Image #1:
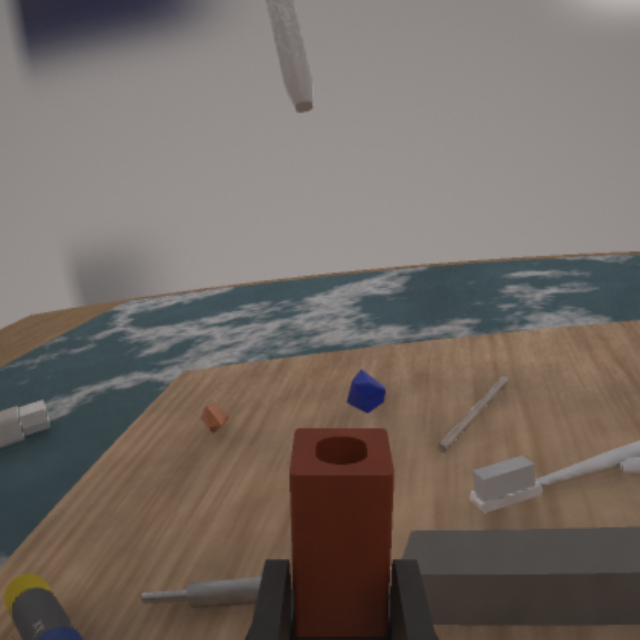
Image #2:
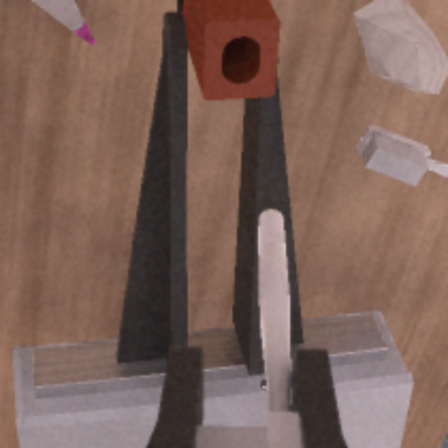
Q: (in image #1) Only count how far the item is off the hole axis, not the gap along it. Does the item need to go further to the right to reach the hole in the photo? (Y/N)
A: Y
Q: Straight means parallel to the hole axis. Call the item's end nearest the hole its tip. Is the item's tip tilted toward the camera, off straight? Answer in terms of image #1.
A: Yes.
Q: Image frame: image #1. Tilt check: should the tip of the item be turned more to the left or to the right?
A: left
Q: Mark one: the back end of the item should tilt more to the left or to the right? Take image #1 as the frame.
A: right
